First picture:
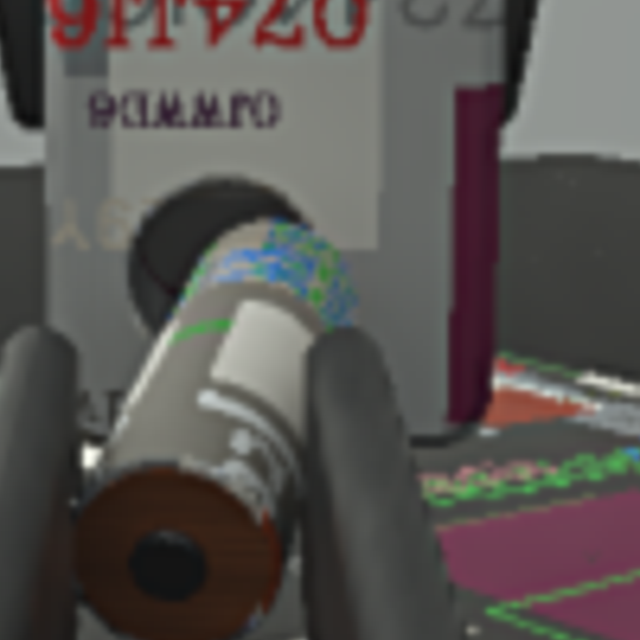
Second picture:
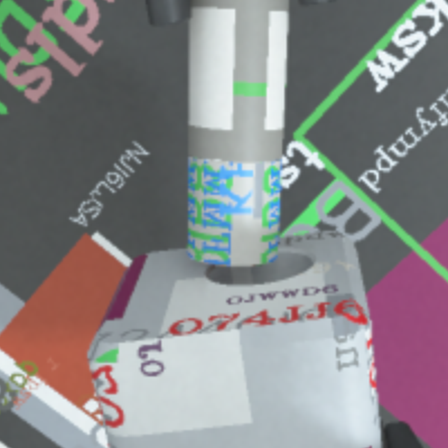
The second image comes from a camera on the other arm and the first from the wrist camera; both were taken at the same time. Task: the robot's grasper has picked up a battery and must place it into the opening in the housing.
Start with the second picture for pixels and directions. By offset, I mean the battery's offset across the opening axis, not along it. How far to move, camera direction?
2.0 mm toward the camera.
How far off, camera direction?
2.0 mm too far from the camera.
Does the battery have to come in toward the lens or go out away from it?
in
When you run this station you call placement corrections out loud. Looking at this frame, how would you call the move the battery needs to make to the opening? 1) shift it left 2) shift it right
2
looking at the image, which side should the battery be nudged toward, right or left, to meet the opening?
right
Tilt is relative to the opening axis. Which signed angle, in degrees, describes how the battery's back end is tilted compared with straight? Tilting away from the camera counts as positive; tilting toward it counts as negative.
+4°
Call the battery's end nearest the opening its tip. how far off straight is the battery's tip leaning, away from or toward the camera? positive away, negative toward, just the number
-4°
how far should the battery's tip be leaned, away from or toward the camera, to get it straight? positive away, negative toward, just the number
+4°
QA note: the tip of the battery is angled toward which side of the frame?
Left
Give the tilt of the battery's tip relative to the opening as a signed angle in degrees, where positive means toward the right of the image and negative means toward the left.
-10°
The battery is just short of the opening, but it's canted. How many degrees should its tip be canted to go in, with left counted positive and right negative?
-10°
